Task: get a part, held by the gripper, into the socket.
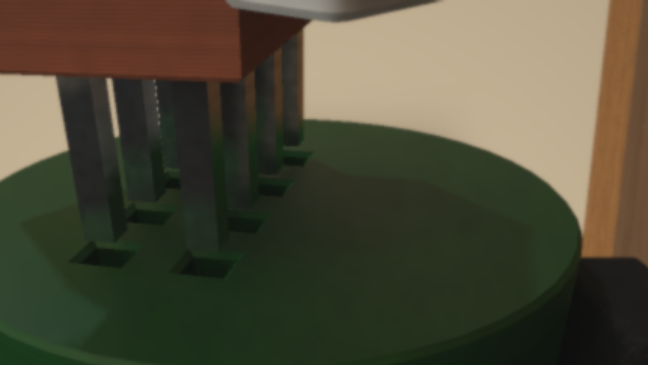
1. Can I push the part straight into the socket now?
Yes. It's lined up and straight, so push it straight in.
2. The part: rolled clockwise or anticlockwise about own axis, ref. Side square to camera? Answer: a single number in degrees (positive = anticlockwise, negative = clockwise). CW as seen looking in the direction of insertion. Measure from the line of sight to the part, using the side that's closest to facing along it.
-20
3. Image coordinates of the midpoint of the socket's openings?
(208, 199)
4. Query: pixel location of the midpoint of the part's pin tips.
(209, 182)
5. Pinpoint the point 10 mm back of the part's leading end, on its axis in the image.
(199, 56)
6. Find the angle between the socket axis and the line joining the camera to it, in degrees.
69°
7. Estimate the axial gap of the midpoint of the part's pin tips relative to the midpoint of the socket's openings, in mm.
1.5 mm
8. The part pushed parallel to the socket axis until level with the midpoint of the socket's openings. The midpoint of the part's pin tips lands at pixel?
(210, 199)
